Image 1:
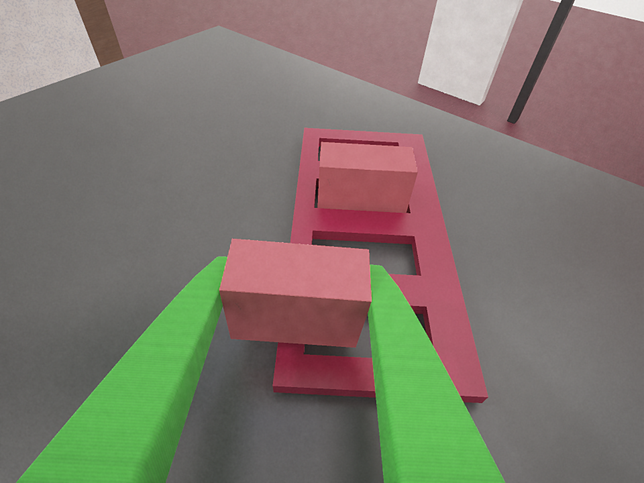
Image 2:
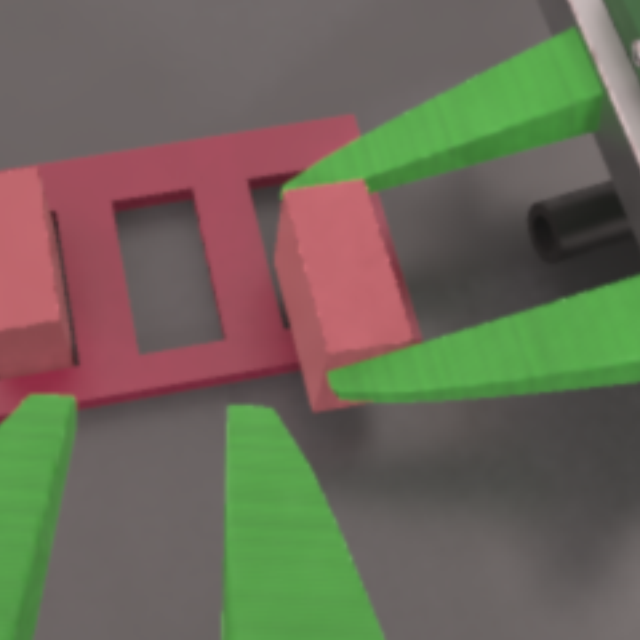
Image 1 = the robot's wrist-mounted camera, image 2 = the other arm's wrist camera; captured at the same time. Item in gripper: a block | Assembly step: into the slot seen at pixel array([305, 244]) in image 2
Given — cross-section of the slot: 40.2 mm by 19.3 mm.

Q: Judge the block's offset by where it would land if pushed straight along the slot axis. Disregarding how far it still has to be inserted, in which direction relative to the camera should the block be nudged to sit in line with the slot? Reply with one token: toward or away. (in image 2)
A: away
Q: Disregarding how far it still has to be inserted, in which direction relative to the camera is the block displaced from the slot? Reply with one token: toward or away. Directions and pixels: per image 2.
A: toward
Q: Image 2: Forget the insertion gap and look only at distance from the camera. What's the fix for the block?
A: Move it away from the camera.
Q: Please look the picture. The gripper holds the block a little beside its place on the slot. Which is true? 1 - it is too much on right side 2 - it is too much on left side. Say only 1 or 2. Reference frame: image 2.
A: 1
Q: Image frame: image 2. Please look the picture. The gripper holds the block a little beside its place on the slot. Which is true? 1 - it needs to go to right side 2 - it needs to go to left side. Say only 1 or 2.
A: 2
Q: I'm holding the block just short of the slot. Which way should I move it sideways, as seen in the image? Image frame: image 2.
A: Left.
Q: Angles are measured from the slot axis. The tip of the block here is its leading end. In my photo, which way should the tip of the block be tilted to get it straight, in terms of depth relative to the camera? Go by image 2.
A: Away from the camera
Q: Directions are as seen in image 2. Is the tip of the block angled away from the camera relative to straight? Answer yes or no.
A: no
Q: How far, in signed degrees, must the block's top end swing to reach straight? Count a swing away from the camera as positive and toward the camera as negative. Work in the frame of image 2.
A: -3°
